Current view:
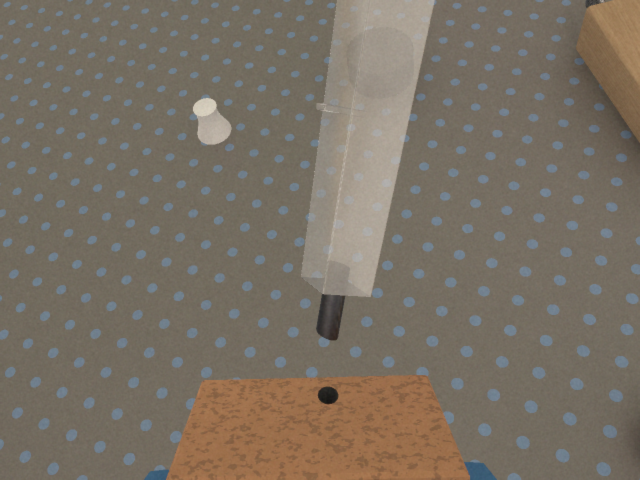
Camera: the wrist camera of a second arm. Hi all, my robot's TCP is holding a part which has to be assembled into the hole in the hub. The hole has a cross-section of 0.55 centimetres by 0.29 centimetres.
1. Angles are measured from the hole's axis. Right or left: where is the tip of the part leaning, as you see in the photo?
left
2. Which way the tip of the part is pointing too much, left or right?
It points too much to the left.
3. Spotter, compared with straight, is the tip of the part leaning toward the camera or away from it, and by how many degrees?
Toward the camera, 3.3°
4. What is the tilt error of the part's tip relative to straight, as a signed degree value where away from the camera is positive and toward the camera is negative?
-3.3°
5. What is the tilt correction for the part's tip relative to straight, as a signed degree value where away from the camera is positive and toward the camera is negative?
+3.3°
